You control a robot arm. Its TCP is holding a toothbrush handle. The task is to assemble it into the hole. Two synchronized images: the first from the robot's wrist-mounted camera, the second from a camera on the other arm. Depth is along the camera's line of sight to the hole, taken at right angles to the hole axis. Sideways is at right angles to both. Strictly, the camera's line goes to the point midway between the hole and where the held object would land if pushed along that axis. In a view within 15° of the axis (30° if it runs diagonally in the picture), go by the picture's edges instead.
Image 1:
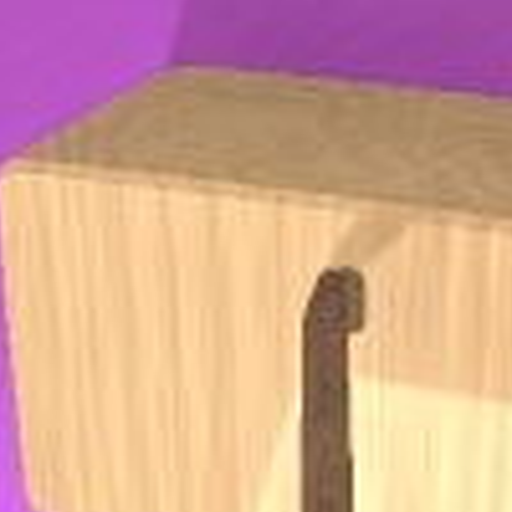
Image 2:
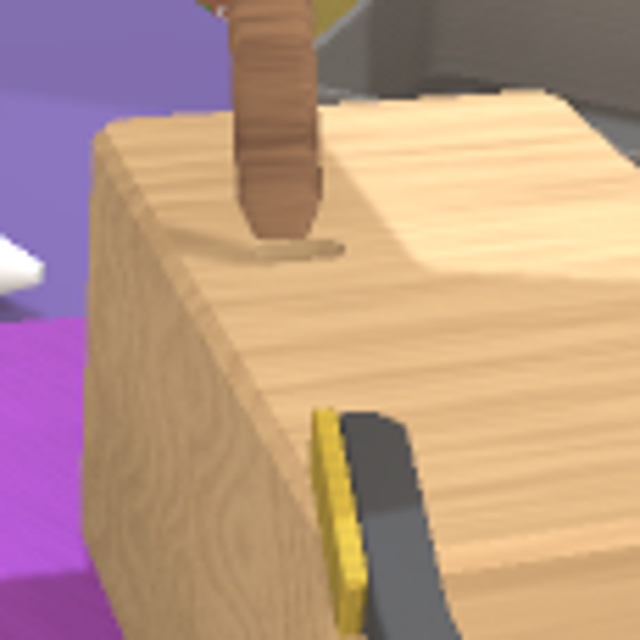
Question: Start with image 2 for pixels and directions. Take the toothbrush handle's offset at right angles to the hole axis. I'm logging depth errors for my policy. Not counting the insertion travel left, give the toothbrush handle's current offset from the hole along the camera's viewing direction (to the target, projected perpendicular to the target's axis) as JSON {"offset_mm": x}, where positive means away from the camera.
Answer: {"offset_mm": -3.3}
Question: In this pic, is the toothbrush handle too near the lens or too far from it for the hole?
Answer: Too near
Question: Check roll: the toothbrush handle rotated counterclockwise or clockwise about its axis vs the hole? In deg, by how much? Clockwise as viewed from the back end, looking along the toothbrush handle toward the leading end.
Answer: Clockwise, 22°
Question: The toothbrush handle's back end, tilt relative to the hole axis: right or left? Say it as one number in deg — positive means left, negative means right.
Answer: 7
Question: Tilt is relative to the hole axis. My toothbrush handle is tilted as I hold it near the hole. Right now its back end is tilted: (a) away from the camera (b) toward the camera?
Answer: a
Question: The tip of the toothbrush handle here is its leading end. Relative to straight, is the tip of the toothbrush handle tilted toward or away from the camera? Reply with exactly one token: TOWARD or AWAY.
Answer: TOWARD
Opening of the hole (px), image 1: (348, 300)
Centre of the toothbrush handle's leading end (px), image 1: (324, 286)
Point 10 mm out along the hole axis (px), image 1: (322, 329)
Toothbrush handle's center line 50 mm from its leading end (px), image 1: (325, 472)
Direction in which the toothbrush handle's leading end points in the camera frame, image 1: [-0.02, -0.47, 0.88]
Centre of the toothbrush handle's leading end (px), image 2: (281, 238)
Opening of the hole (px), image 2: (299, 250)
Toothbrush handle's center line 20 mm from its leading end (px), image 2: (272, 45)
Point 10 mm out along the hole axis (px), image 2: (306, 164)
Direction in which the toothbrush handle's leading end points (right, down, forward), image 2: [0.05, 1.00, 0.00]
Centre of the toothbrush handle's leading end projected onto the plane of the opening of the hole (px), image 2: (279, 263)
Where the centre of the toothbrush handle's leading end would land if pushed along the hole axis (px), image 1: (332, 278)
